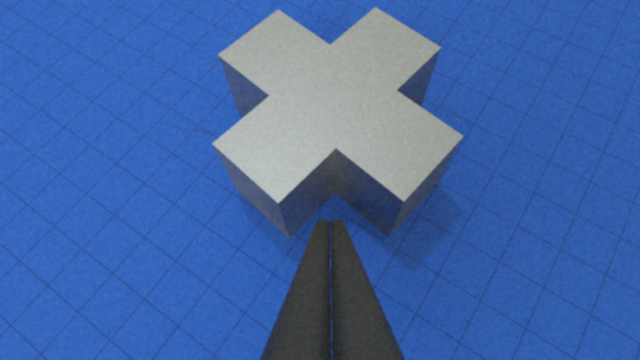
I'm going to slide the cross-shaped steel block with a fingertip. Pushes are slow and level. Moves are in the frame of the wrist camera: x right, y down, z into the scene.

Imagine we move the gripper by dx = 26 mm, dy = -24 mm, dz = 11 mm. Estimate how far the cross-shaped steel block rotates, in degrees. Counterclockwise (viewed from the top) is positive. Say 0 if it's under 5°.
24

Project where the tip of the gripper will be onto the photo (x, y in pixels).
(404, 160)

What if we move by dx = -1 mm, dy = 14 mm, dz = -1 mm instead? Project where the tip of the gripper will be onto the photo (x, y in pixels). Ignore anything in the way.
(327, 280)
